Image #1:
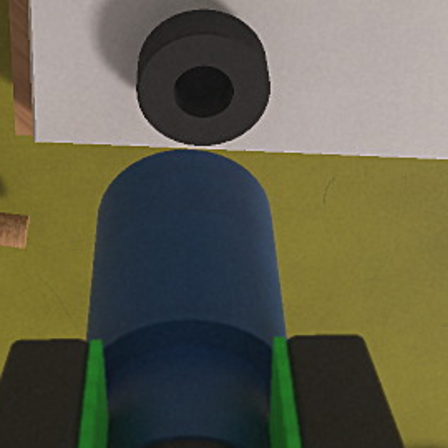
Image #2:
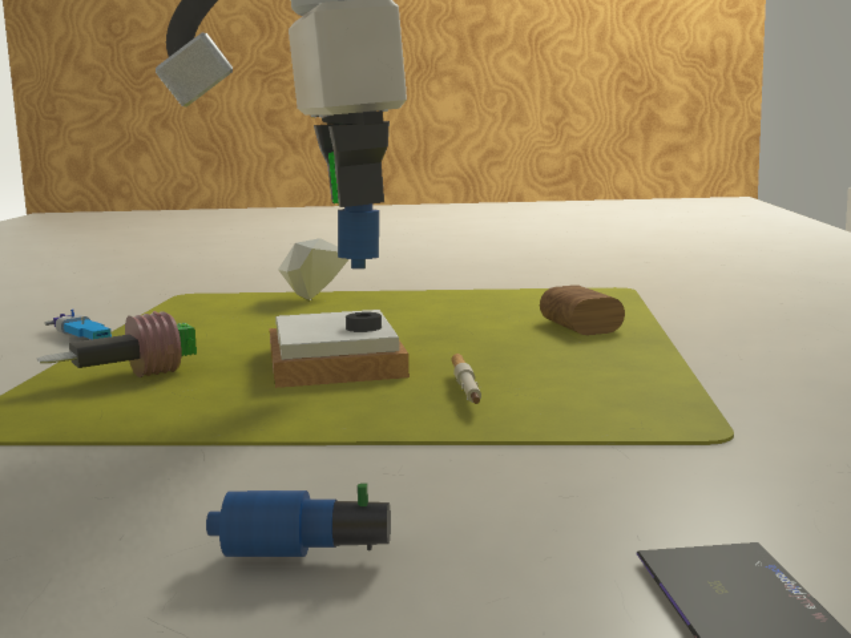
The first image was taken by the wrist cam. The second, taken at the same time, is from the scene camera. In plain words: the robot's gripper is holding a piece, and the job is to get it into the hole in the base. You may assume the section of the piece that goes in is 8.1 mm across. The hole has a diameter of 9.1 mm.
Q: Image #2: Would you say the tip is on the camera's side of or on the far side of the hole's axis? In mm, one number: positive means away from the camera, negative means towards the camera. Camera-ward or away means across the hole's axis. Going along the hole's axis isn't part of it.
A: -3.5
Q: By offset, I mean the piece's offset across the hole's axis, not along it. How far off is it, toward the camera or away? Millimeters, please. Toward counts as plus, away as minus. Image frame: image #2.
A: +3.5 mm
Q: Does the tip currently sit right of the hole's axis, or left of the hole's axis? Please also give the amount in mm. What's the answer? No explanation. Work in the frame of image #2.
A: Left, 1.7 mm
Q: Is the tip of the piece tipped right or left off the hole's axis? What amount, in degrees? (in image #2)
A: Left, 2.8°
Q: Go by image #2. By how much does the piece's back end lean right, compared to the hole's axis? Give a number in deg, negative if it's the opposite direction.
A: 2.8
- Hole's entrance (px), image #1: (203, 92)
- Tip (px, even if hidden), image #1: (183, 189)
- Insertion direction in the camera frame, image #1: [-0.01, -0.57, 0.82]
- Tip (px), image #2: (358, 268)
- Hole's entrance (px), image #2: (363, 315)
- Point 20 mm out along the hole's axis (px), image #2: (361, 280)
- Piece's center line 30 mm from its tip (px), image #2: (358, 213)
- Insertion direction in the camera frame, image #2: [0.03, 0.98, 0.21]
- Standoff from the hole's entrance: 27.2 mm
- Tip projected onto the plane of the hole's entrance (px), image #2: (360, 316)
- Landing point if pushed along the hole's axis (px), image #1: (182, 79)
